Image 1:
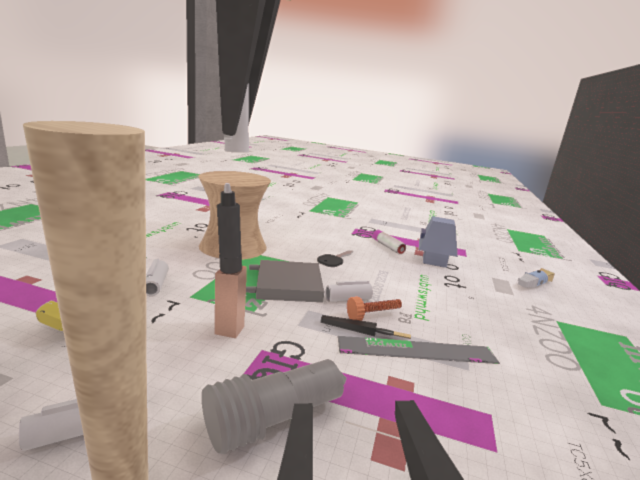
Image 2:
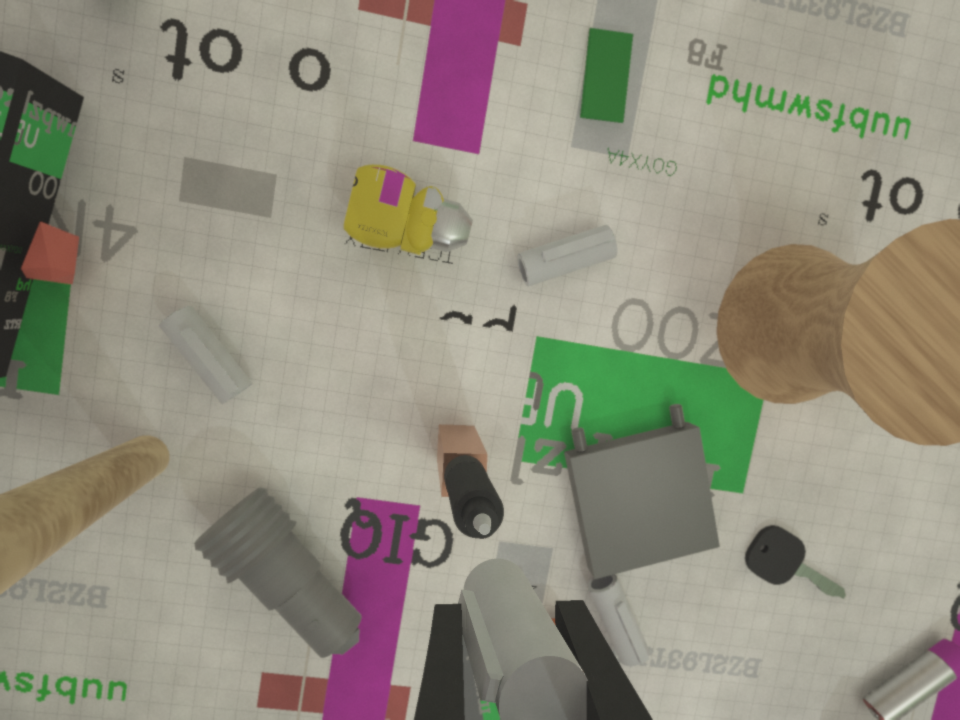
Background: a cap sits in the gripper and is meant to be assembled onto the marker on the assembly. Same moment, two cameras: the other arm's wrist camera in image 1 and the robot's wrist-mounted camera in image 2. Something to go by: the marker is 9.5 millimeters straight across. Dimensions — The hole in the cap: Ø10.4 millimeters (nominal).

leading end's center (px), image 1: (236, 151)
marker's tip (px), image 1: (227, 183)
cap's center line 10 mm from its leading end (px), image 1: (236, 134)
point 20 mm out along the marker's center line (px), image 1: (225, 150)
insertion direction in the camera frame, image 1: [-0.04, 0.94, 0.33]
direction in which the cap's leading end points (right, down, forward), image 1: [-0.05, 0.96, 0.28]
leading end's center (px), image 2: (495, 590)
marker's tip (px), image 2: (484, 529)
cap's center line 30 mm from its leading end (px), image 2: (530, 669)
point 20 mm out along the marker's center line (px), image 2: (495, 559)
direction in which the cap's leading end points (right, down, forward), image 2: [-0.15, -0.04, 0.99]
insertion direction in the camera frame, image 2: [-0.10, -0.04, 0.99]
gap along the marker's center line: 19.9 mm
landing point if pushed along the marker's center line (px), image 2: (484, 556)
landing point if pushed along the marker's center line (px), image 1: (237, 184)
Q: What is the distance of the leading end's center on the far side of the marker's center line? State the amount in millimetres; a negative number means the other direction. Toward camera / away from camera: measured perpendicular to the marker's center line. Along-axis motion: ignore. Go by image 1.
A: -2.4
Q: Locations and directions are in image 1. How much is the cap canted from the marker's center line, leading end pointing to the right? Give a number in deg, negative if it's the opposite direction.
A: -1
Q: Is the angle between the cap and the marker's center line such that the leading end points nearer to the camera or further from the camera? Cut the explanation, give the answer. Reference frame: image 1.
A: nearer
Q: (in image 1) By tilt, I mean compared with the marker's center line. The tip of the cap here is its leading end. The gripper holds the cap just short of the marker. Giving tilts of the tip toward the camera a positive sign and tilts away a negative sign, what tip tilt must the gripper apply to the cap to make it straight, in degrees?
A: -3°
